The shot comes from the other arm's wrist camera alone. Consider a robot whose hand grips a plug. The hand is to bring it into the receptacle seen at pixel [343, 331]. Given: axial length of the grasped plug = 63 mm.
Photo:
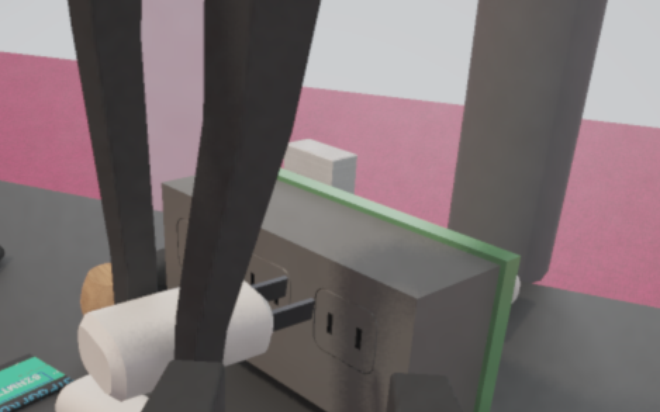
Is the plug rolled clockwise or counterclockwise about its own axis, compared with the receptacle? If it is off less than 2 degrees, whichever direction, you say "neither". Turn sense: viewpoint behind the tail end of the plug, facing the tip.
Clockwise
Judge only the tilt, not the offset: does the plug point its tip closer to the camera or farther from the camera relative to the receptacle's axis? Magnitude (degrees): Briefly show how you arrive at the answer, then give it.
If it were straight, the plug would be seen about 52° from end-on
It's seen about 57° from end-on
Its tail end leans 57 - 52 = 5° farther from the camera, so its tip points closer to the camera
=> Closer, 5 degrees
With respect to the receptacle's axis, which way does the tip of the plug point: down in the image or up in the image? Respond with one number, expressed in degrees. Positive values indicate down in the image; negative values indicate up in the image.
2
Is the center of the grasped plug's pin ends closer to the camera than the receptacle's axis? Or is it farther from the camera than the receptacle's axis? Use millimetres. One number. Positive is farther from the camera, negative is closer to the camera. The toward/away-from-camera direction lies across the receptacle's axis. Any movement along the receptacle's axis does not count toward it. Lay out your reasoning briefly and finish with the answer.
Tip at [299, 296], receptacle at [343, 331]
Gap along the axis ≈ 19.5 mm
Pushed straight in, it lands at [348, 279]
Its miss has a component of 22.3 px closer to the camera
Scale that way ≈ 2.16 px/mm
Offset = 22.3 / 2.16 = 10.3 mm
=> -10.3
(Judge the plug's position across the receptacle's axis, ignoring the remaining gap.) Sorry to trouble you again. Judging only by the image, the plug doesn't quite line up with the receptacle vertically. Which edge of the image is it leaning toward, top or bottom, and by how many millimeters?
Top, 14.2 mm
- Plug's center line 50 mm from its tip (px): [141, 345]
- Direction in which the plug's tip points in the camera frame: [0.82, -0.30, 0.49]
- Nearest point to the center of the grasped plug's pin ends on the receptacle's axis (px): [296, 350]
